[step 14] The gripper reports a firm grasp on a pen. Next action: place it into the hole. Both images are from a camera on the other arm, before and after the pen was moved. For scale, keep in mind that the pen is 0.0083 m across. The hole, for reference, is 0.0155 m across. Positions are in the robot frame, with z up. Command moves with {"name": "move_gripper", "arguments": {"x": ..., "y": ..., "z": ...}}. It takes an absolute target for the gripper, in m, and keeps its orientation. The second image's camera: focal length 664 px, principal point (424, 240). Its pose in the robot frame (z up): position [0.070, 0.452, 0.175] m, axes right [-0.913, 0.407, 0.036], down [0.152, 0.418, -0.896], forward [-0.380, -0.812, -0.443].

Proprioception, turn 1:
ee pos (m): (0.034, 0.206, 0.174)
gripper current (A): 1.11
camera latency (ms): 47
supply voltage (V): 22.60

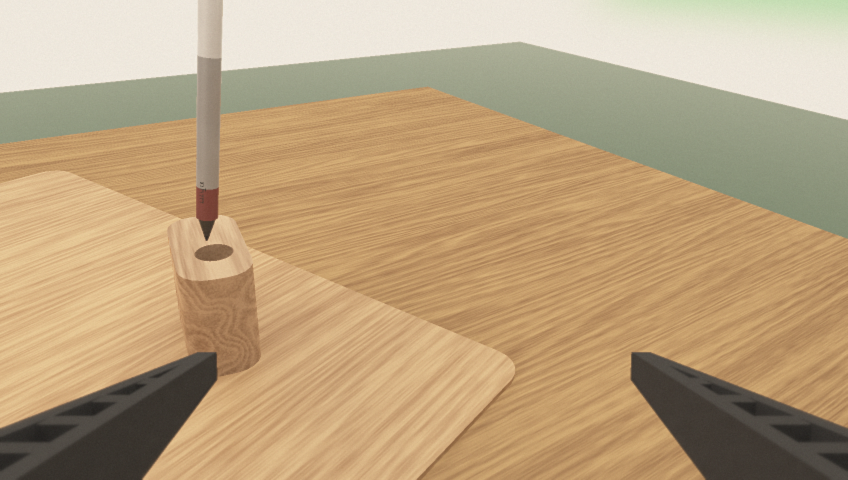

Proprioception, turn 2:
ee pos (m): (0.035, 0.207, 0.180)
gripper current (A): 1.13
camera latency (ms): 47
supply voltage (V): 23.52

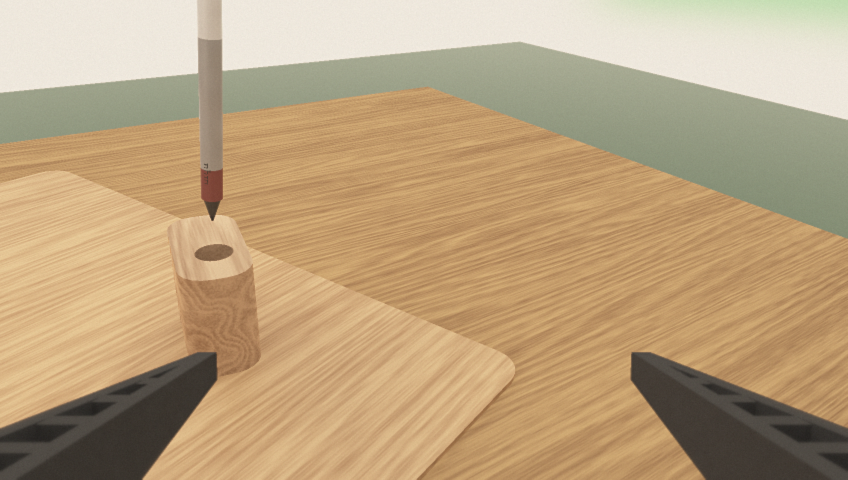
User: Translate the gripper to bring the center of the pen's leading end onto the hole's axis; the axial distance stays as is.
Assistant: {"name": "move_gripper", "arguments": {"x": 0.035, "y": 0.203, "z": 0.180}}

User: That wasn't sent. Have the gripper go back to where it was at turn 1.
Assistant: {"name": "move_gripper", "arguments": {"x": 0.034, "y": 0.206, "z": 0.174}}

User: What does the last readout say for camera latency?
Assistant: 47 ms
